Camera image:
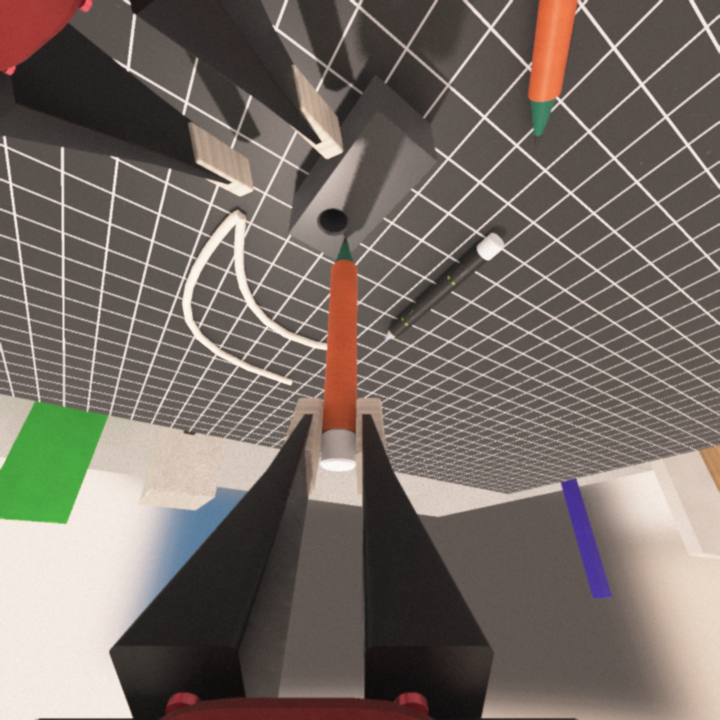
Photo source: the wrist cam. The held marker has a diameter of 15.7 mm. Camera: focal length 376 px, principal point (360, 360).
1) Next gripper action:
Shift the held marker 0.0078 m to the left and 0.0115 m nearer to the camera. Then guide it straight in.
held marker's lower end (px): (345, 238)
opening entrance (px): (333, 222)
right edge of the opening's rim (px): (347, 223)
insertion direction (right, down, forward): [0.00, -0.85, 0.53]
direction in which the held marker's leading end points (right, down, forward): [0.00, -0.85, 0.53]
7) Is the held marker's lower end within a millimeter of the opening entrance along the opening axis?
yes
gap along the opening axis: 0.0001 m
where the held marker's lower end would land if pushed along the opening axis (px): (345, 238)
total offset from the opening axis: 0.0139 m
